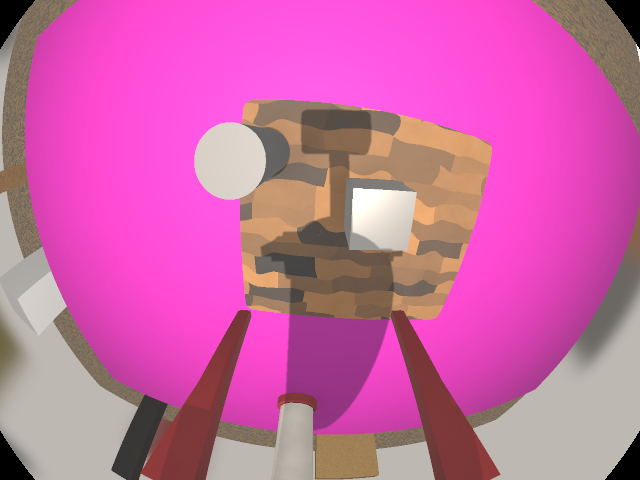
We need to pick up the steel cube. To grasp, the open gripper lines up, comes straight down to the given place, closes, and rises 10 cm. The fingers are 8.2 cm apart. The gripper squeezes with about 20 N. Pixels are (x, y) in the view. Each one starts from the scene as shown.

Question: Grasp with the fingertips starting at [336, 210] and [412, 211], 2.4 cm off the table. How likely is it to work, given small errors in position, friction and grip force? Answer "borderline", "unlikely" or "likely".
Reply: likely

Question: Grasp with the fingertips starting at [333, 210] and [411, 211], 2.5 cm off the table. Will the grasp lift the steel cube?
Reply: Yes

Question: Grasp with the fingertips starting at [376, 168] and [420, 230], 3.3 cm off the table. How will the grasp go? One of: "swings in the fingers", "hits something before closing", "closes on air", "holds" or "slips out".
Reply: slips out
